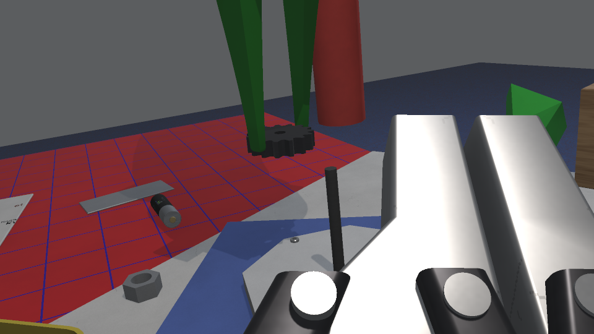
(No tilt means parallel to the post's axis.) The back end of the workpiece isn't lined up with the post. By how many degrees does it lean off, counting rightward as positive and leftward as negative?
+2°

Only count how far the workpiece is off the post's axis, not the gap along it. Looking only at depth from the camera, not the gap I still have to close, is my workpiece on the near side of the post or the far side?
It's on the far side.

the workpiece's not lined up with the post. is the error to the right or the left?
to the left

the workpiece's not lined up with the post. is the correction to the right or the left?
to the right

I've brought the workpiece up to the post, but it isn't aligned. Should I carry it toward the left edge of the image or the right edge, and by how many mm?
The right edge, 24.9 mm
